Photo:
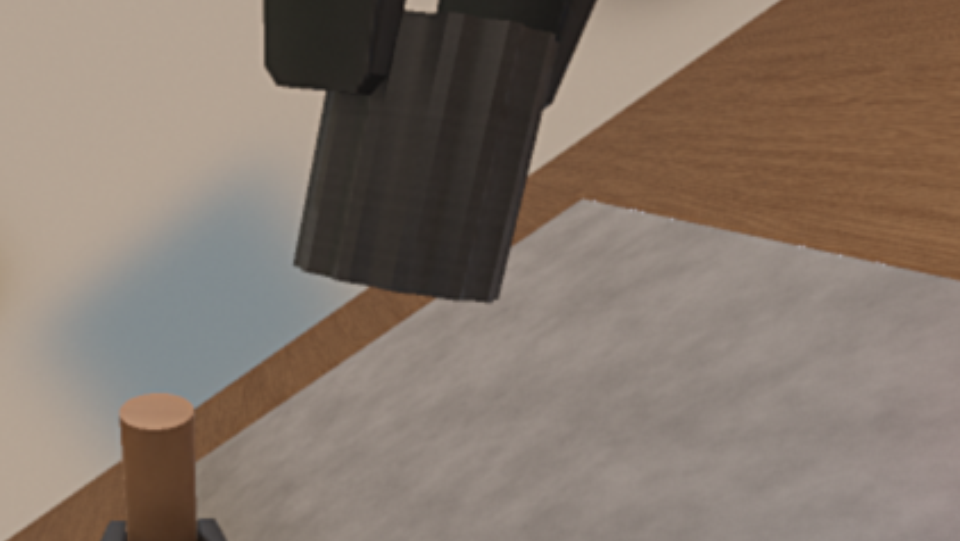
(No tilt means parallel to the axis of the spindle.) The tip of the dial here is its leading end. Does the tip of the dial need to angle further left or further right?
Further right
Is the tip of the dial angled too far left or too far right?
Too far left
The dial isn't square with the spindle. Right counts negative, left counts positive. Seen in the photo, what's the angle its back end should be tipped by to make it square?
10°
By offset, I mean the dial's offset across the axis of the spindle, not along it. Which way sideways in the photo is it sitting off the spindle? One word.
right
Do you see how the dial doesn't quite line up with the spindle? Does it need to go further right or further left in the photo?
It needs to go further left.
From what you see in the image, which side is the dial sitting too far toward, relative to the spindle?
The right
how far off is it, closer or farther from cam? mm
closer, 6.4 mm
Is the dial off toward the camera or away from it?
toward
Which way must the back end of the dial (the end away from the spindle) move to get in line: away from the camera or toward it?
Toward it
